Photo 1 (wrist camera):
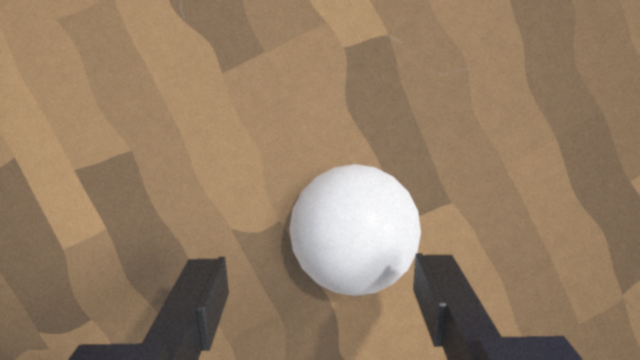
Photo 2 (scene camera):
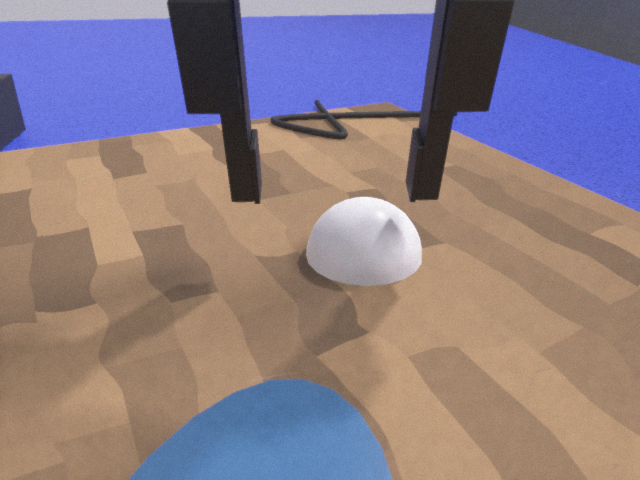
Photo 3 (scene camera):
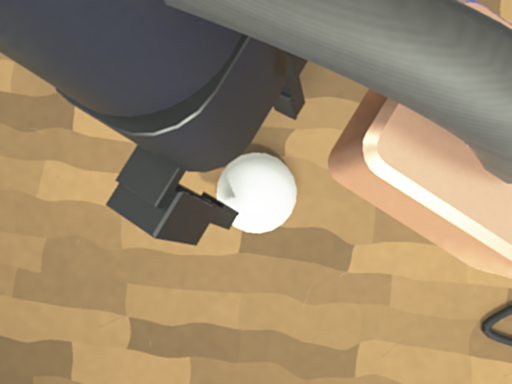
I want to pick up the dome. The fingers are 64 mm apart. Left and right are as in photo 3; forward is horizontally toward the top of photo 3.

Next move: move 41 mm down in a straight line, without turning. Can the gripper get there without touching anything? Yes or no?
No
